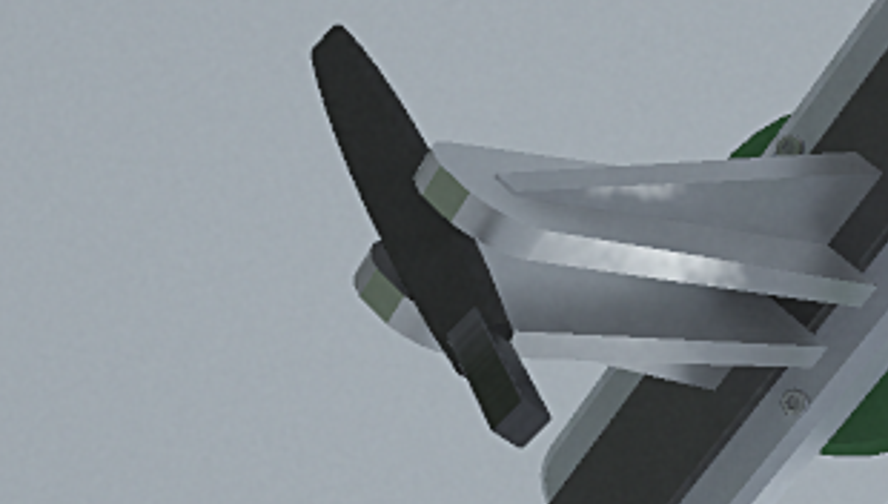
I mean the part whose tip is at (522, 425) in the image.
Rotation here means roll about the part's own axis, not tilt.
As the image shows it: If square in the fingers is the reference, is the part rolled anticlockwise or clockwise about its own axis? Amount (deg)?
Clockwise, 13°
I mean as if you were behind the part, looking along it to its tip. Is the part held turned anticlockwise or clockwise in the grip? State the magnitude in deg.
Anticlockwise, 13°
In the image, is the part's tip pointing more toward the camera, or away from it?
Toward
